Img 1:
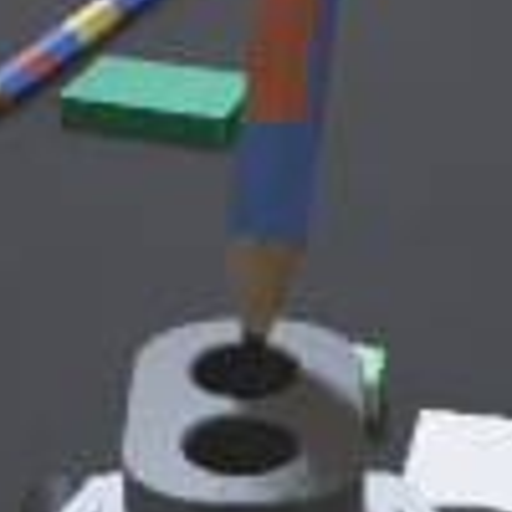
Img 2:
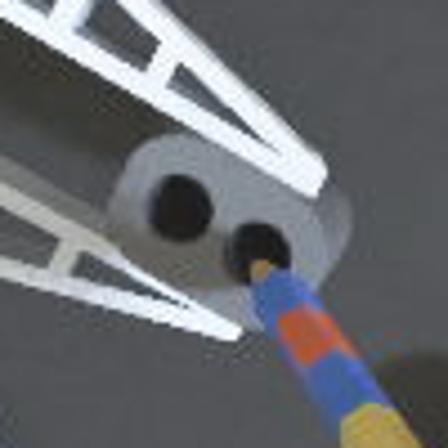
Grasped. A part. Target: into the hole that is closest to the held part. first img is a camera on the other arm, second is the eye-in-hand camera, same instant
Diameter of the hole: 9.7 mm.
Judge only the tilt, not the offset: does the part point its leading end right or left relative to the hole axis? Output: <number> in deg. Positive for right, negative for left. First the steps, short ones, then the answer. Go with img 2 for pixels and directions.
Leading end at [253, 258]
50 mm back along its center line: [375, 438]
If it were straight, that would be at [204, 296]
The difference has a component of 155.3 px right
At about 8.14 px/mm, that's 155.3 / 8.14 = 19.1 mm
Its back end leans asin(19.1 / 50) = 22° that way, so its leading end points left
Answer: -22
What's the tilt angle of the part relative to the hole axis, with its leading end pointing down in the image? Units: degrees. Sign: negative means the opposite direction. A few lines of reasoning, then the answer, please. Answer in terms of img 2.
Leading end at [253, 258]
50 mm back along its center line: [375, 438]
If it were straight, that would be at [204, 296]
The difference has a component of 153.8 px down in the image
At about 8.08 px/mm, that's 153.8 / 8.08 = 19.0 mm
Its back end leans asin(19.0 / 50) = 22° that way, so its leading end points up in the image
Answer: -22
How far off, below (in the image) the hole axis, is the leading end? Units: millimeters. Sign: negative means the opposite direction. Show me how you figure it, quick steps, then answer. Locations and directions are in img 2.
Leading end at [253, 258], hole at [255, 255]
Gap along the axis ≈ 0.4 mm
Pushed straight in, it lands at [253, 258]
Its miss has a component of 3.0 px down in the image
Scale that way ≈ 6.95 px/mm
Offset = 3.0 / 6.95 = 0.4 mm
Answer: 0.4
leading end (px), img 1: [251, 366]
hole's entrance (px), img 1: [245, 369]
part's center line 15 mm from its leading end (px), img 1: [271, 201]
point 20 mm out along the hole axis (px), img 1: [240, 164]
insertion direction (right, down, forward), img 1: [0.00, 0.83, 0.56]
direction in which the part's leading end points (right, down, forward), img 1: [-0.12, 0.99, 0.04]
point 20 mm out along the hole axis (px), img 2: [238, 268]
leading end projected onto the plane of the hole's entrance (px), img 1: [251, 369]
